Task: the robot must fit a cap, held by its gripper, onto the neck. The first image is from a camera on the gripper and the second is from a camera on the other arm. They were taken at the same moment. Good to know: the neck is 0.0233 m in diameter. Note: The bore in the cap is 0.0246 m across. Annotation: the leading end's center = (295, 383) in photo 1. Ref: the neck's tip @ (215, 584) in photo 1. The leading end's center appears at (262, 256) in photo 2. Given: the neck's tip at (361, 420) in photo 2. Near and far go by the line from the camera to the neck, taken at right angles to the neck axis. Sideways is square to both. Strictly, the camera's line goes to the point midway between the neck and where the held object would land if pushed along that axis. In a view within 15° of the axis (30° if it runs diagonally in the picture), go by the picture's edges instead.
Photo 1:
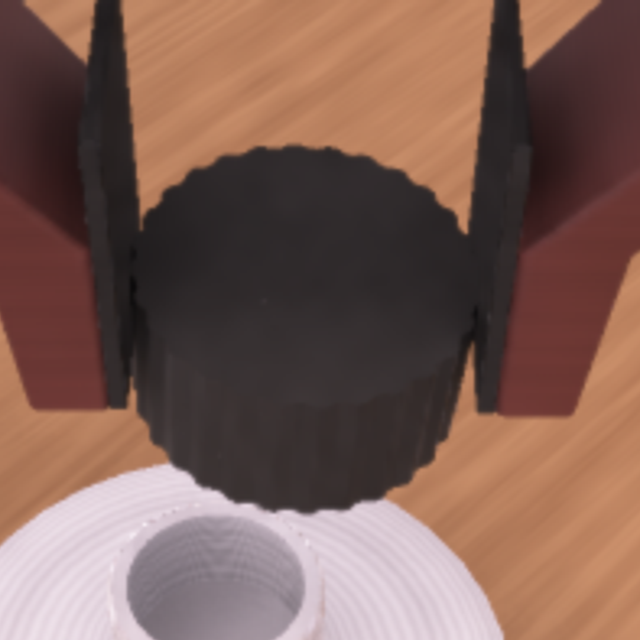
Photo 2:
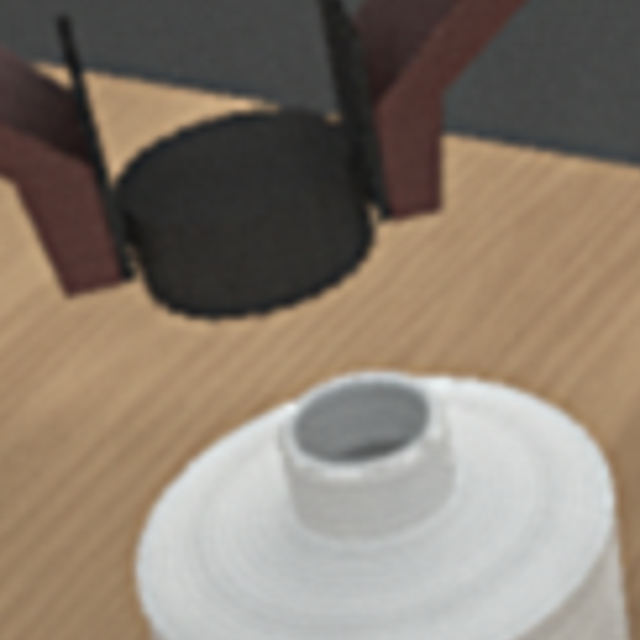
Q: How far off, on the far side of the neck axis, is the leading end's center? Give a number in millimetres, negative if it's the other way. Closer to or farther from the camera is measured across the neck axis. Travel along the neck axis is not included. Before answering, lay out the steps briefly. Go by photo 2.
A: Photo 2: leading end at (262, 256), neck at (361, 420)
Photo 1: leading end at (295, 383), neck at (215, 584)
Let g be the gap along the axis, d the offset away from photo 2's camera, and s the offset to the right in photo 2
s ≈ -8.2 mm
In photo 2 it looks 23.7 mm out along the axis: 0.79 g + 0.61 d + 0.01 s = 23.7
In photo 1 it looks 17.8 mm out along the axis: 0.6 g - 0.79 d + 0.13 s = 17.8
Solving: g = 30.6 mm, d = -0.6 mm
Final answer: -0.6

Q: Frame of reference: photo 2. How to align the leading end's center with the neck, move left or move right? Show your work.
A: Leading end at (262, 256), neck at (361, 420)
Gap along the axis ≈ 30.6 mm
Pushed straight on, it lands at (302, 436)
Its miss has a component of 61.7 px left
Scale that way ≈ 7.5 px/mm
Offset = 61.7 / 7.5 = 8.2 mm
Final answer: Right

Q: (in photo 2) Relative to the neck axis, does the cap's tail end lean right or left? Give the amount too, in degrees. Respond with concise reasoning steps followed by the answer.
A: Leading end at (262, 256)
10 mm back along its center line: (242, 191)
If it were straight, that would be at (248, 191)
The difference has a component of 5.6 px left
At about 8.3 px/mm, that's 5.6 / 8.3 = 0.7 mm
Its tail end leans asin(0.7 / 10) = 4° that way, so its leading end points right
Final answer: Left, 4°

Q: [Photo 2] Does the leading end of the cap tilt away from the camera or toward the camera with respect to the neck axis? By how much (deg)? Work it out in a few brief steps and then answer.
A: If it were straight, the cap would be seen about 58° from end-on
It's seen about 60° from end-on
Its tail end leans 60 - 58 = 2° away from the camera, so its leading end points toward the camera
Final answer: Toward, 2°
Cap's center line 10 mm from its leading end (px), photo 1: (303, 304)
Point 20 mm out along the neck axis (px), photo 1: (208, 459)
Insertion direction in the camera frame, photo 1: [-0.01, 0.51, 0.86]
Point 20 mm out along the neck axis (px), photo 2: (339, 305)
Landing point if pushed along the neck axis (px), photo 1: (293, 585)
